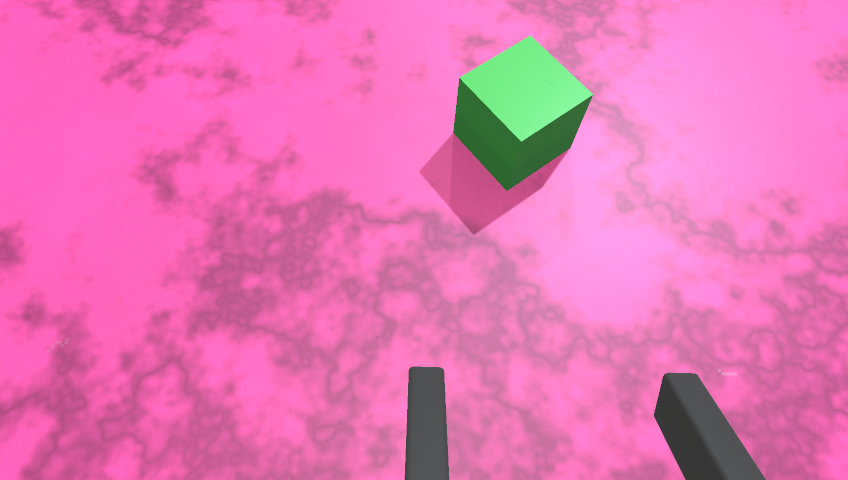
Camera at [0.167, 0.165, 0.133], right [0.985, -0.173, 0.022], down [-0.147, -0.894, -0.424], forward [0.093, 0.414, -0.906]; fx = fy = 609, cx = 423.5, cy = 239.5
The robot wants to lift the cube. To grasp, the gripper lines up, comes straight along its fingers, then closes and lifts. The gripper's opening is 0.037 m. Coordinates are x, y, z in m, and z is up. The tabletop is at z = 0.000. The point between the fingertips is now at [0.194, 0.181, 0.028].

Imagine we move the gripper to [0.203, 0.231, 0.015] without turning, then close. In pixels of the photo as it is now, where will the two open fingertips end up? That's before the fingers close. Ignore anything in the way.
[440, 171] and [604, 176]

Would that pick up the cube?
No.
